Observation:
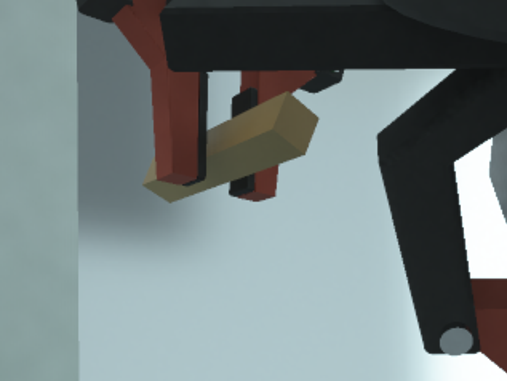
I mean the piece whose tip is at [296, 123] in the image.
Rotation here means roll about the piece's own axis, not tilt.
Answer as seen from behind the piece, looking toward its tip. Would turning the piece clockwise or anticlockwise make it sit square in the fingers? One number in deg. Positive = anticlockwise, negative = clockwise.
-22
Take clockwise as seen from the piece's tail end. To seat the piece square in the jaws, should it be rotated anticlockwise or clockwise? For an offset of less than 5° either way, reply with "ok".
clockwise
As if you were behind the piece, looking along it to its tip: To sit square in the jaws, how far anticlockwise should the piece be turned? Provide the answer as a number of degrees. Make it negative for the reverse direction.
-22
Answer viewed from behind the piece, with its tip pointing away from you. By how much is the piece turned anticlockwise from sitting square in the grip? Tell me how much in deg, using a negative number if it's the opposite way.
22
